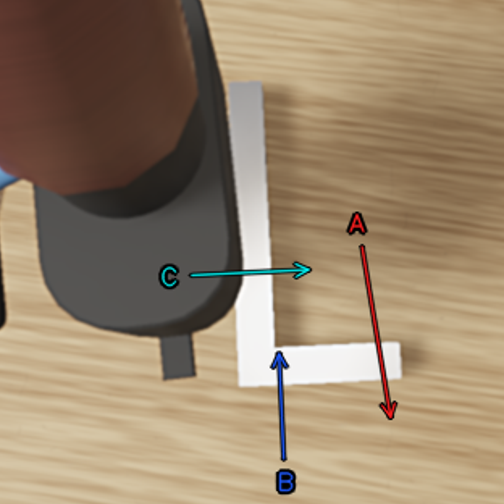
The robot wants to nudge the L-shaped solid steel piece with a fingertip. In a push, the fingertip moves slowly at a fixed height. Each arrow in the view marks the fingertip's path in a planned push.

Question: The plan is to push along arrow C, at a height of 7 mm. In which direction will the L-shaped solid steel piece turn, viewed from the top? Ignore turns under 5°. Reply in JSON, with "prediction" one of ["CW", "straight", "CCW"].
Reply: {"prediction": "straight"}
